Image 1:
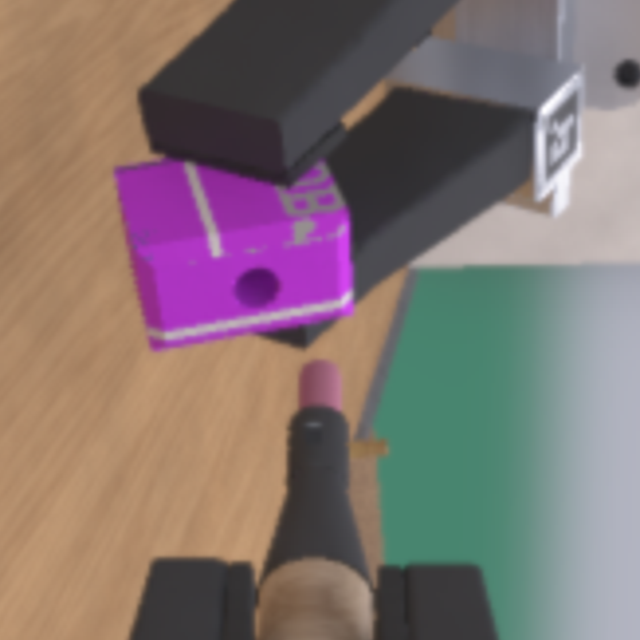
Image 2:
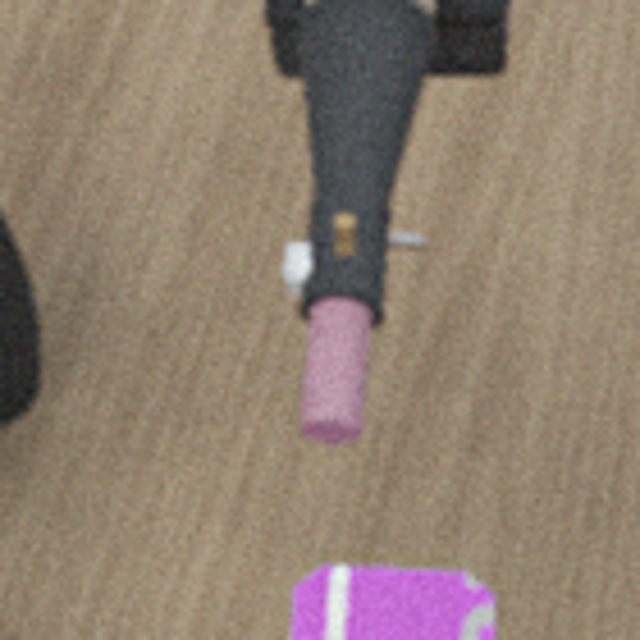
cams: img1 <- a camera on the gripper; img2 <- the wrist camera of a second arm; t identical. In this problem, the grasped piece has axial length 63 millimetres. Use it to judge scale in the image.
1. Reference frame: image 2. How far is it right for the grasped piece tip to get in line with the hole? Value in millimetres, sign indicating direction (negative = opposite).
6.7
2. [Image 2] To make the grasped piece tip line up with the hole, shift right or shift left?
right
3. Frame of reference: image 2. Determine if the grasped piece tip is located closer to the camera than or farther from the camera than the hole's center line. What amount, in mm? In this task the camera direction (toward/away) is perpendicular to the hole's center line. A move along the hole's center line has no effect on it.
4.7 mm closer
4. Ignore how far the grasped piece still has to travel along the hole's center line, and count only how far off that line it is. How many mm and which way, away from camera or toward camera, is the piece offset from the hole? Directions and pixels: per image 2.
4.7 mm toward the camera.
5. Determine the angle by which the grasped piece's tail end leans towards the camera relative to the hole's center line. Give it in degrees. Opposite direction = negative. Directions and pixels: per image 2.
-14
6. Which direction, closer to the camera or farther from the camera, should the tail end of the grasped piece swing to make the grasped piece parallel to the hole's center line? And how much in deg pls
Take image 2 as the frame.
14 degrees closer
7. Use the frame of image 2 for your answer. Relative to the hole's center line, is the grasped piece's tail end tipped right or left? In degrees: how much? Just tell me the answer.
1 degree right
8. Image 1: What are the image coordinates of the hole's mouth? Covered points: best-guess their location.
(256, 288)
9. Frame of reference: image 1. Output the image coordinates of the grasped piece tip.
(319, 375)
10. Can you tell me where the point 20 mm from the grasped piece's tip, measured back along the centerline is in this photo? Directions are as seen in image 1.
(317, 479)
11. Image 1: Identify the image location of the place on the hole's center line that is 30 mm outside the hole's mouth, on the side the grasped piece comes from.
(309, 430)
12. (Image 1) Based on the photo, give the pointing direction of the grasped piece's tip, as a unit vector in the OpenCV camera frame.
[0.04, -0.67, 0.75]
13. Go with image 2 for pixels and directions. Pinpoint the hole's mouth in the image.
(403, 582)
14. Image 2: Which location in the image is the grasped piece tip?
(330, 432)
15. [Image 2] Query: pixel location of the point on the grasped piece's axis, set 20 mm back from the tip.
(350, 219)
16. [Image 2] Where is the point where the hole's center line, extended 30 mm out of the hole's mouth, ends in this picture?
(422, 234)
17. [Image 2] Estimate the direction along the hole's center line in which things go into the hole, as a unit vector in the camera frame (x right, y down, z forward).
[-0.06, 1.00, -0.07]
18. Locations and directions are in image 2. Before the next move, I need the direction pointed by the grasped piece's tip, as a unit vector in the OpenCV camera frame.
[-0.08, 0.95, -0.31]
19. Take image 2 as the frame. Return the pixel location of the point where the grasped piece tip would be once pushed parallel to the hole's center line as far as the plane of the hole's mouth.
(322, 572)
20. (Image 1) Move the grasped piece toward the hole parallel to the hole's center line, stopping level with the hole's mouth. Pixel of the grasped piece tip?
(299, 324)
